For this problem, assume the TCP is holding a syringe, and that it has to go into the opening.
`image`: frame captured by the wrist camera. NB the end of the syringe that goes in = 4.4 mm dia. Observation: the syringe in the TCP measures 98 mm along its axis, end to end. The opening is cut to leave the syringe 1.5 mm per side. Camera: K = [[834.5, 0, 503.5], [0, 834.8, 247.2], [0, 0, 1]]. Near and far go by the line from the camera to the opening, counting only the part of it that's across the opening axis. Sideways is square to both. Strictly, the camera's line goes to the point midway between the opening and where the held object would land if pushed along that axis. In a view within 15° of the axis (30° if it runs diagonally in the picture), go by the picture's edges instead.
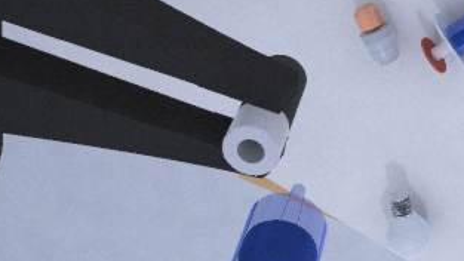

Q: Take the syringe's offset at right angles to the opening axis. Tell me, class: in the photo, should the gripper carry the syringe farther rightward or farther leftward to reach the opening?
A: It should carry it farther leftward.
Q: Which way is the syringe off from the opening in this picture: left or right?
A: right
